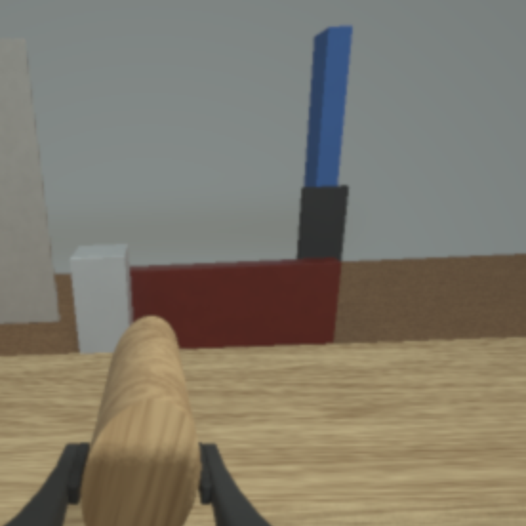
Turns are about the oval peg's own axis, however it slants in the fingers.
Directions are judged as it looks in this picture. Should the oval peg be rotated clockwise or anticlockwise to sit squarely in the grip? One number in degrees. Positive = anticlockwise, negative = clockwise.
13
